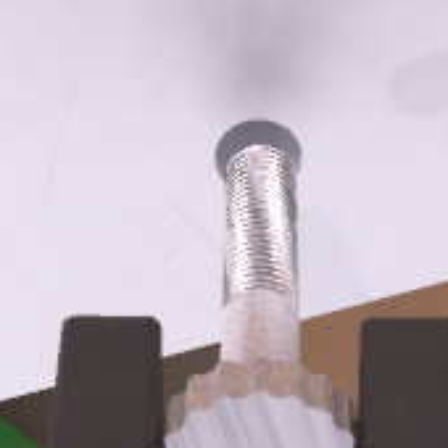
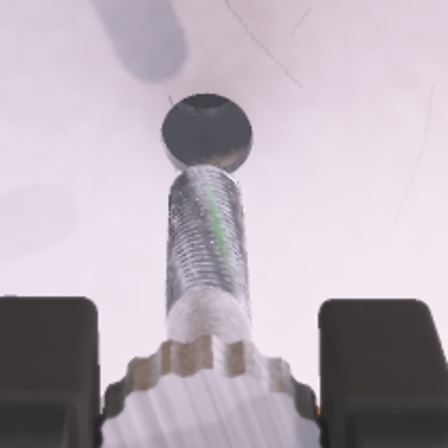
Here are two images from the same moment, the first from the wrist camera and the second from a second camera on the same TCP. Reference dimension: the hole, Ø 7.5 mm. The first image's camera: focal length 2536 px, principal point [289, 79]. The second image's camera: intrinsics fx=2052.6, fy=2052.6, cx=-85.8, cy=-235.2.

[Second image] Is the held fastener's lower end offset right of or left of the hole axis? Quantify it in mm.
left, 0.3 mm

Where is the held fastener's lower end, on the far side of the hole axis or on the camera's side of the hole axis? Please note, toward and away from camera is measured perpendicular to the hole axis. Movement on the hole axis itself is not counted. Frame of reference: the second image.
far side

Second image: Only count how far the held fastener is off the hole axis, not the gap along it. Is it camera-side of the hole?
No.

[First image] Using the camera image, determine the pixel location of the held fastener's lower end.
[261, 175]

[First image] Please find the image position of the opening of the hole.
[258, 158]

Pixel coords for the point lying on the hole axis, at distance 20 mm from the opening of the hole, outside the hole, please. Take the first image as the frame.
[257, 281]

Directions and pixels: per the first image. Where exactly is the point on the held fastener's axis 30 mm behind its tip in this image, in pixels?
[260, 378]

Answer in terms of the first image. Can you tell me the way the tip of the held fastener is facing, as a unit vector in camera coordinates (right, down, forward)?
[-0.01, -0.46, 0.89]

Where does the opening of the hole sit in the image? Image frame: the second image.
[206, 136]

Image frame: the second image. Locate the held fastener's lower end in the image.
[205, 198]

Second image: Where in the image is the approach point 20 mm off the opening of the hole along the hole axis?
[210, 237]

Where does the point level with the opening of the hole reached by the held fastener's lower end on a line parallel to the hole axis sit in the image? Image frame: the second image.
[204, 164]

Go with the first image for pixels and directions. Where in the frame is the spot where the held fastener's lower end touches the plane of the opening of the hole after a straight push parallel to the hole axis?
[261, 133]

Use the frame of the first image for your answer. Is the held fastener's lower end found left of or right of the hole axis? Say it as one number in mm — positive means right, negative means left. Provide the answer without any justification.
+0.2
